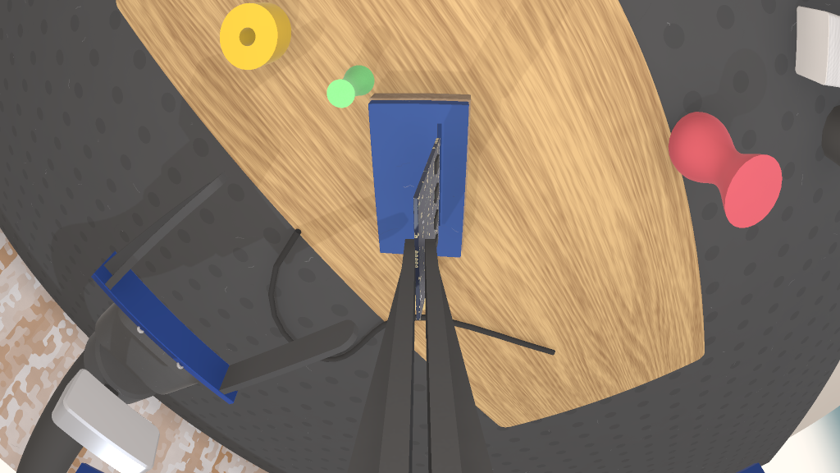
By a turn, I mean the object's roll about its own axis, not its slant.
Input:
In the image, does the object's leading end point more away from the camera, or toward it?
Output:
Away
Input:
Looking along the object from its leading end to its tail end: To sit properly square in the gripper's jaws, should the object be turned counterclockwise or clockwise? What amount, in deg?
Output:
Counterclockwise, 1 degree
